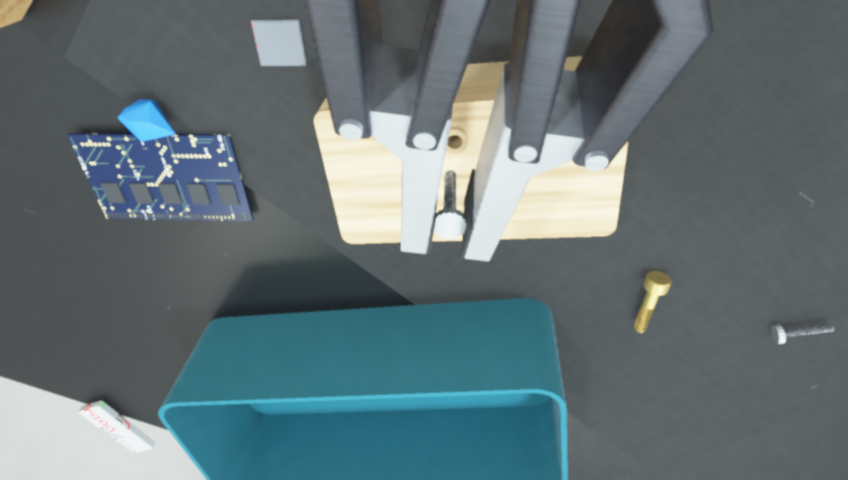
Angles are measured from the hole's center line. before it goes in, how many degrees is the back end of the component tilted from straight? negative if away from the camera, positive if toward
-5°
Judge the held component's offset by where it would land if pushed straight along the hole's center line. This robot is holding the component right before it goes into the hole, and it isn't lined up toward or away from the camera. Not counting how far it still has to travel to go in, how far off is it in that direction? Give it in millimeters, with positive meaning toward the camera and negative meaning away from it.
-2.8 mm
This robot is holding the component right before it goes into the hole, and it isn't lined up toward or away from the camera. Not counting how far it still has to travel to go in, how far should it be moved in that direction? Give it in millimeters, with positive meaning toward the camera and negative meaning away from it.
+2.8 mm
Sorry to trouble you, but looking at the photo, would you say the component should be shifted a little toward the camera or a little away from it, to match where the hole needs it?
toward
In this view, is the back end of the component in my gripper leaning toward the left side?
No
